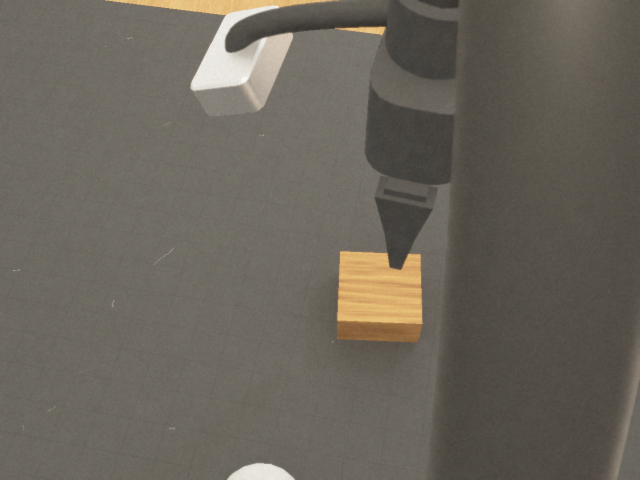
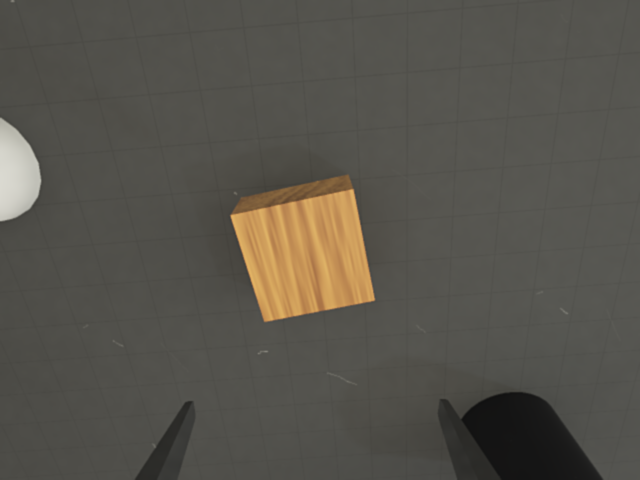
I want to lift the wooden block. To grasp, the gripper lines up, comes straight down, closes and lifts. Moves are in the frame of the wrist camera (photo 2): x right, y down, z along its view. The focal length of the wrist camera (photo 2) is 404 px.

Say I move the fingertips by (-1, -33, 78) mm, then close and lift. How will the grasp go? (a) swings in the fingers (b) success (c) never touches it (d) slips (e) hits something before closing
c
